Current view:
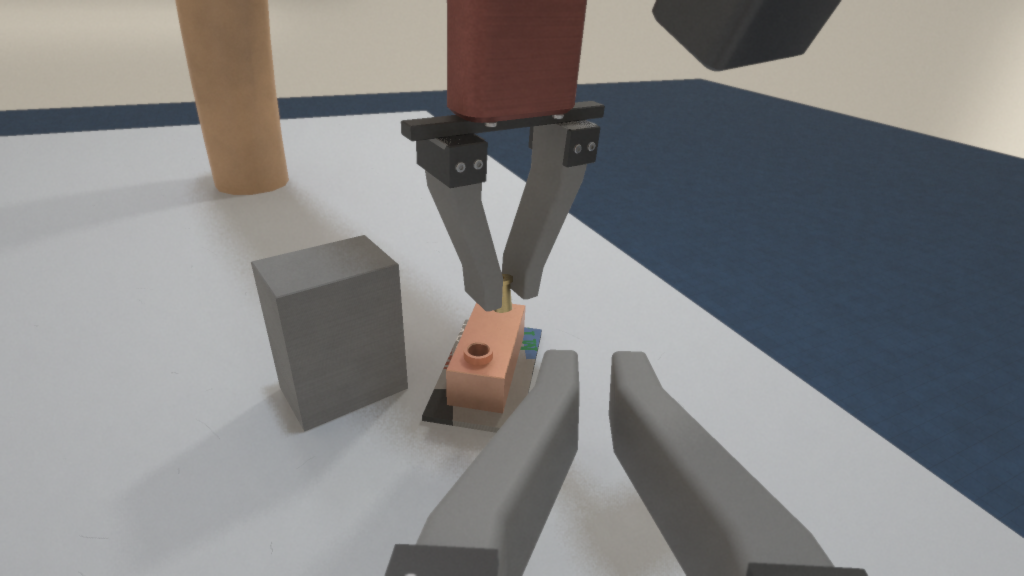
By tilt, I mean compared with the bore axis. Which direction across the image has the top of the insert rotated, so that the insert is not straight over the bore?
Left
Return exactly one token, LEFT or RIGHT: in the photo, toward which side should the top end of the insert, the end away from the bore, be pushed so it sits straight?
RIGHT
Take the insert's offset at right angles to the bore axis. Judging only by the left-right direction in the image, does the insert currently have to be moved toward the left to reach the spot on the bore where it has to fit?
Yes
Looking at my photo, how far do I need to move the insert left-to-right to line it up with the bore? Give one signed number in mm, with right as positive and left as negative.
-12.7 mm
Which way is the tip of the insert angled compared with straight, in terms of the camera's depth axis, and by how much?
Toward the camera, 11°
